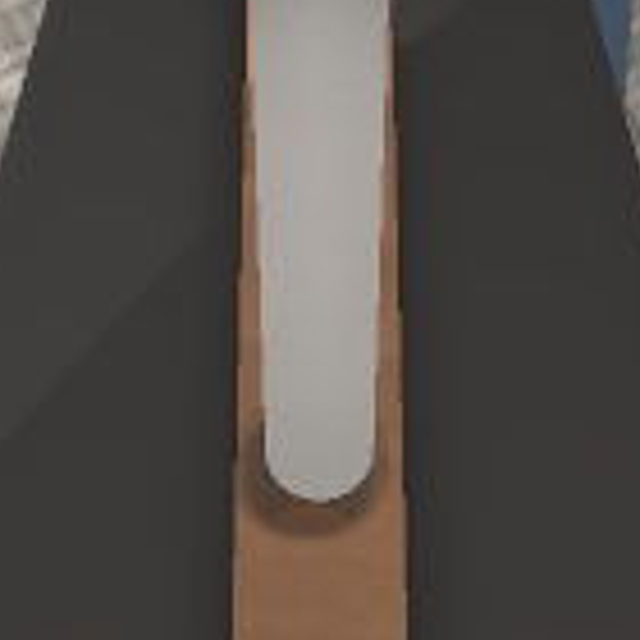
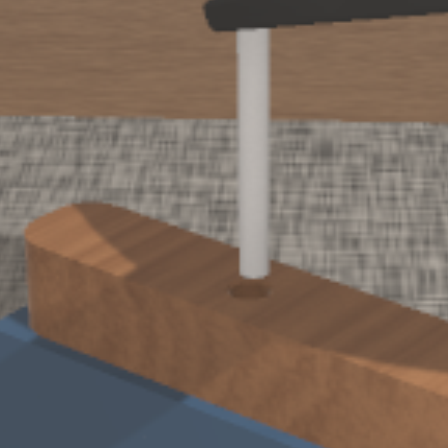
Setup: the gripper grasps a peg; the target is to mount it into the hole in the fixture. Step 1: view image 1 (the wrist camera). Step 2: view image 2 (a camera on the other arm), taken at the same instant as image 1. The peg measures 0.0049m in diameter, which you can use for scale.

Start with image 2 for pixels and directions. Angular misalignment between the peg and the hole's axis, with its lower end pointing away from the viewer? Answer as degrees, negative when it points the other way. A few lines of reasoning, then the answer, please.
Lower end at (254, 273)
30 mm back along its center line: (253, 101)
If it were straight, that would be at (253, 101)
The difference has a component of 0.1 px toward the viewer
At about 2.46 px/mm, that's 0.1 / 2.46 = 0.0 mm
Its top leans asin(0.0 / 30) = 0° that way
Answer: 0

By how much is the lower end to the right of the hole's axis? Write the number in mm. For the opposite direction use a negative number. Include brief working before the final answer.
Lower end at (254, 273), hole at (249, 288)
Gap along the axis ≈ 2.7 mm
Pushed straight in, it lands at (254, 288)
Its miss has a component of 4.6 px to the right
Scale that way ≈ 6.16 px/mm
Offset = 4.6 / 6.16 = 0.7 mm
Answer: 0.7

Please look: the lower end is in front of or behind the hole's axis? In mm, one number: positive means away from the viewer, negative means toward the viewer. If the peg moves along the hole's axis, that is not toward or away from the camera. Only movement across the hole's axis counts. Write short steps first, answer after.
Image 2: lower end at (254, 273), hole at (249, 288)
Image 1: lower end at (319, 452), hole at (308, 464)
Let g be the gap along the axis, d the offset away from image 2's camera, and s the offset to the right in image 2
s ≈ 0.8 mm
In image 2 it looks 2.5 mm out along the axis: 0.89 g + 0.46 d = 2.5
In image 1 it looks 0.5 mm across the axis (right is positive): 0.86 d + 0.51 s = 0.5
Solving: g = 2.8 mm, d = 0.1 mm
Answer: 0.1
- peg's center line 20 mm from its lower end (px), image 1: (319, 259)
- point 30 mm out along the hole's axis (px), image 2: (248, 118)
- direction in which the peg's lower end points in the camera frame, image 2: [-0.05, 0.89, 0.45]
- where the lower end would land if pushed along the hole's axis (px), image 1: (319, 476)

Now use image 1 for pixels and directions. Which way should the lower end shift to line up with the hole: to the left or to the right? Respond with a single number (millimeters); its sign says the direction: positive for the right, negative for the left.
-0.5
